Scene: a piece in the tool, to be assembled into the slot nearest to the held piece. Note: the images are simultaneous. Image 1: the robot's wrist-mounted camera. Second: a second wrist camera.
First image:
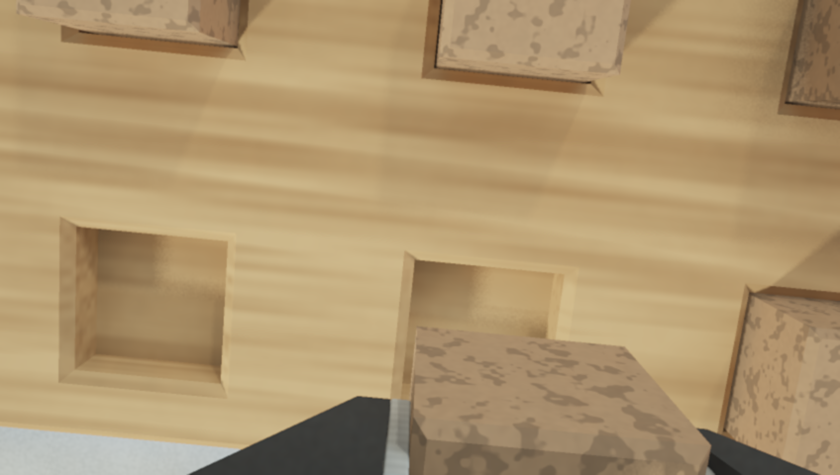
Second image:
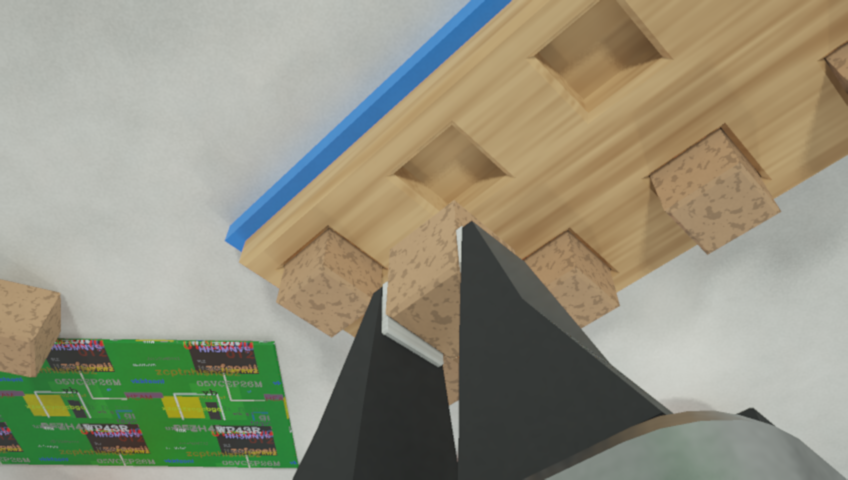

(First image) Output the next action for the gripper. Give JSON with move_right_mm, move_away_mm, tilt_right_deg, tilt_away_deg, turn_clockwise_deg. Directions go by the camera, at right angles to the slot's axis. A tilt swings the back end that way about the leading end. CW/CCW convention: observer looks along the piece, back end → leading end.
{"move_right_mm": -0.2, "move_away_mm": 0.1, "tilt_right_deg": 0, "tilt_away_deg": 0, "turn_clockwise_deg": 0}

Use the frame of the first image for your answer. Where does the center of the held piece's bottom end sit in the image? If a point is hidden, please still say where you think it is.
(506, 429)

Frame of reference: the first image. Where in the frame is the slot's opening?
(481, 342)

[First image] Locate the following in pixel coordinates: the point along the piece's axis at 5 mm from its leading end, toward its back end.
(513, 453)

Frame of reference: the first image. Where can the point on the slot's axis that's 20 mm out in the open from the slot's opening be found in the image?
(497, 401)

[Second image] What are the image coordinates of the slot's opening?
(450, 177)

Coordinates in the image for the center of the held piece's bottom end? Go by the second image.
(452, 247)

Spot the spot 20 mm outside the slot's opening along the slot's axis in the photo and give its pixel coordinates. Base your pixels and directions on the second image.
(451, 226)

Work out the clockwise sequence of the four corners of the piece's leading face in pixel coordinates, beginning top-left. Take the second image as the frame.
(396, 246), (453, 202), (508, 247), (450, 287)

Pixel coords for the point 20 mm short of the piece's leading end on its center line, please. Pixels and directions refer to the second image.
(454, 310)

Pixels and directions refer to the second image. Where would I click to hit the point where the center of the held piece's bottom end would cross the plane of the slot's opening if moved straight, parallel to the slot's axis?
(450, 178)

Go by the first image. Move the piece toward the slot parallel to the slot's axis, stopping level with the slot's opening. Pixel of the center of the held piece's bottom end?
(483, 341)
